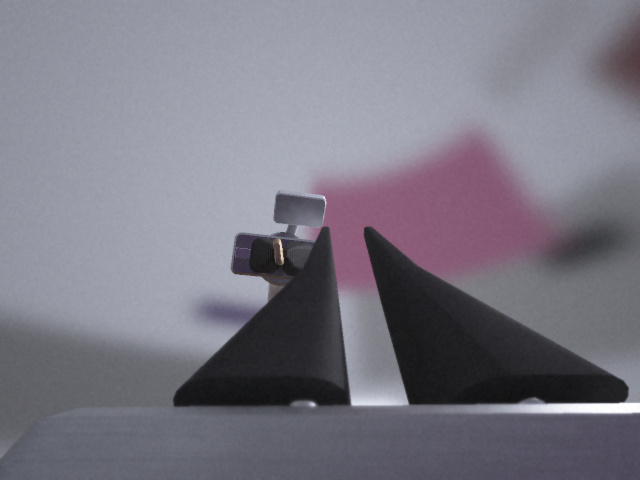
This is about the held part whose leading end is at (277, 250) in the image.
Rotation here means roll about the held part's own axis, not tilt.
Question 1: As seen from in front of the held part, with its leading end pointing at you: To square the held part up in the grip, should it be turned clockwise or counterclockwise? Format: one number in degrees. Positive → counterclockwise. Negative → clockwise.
-13

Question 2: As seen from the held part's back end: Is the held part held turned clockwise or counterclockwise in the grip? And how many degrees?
13° clockwise

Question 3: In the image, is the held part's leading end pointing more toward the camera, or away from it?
Toward
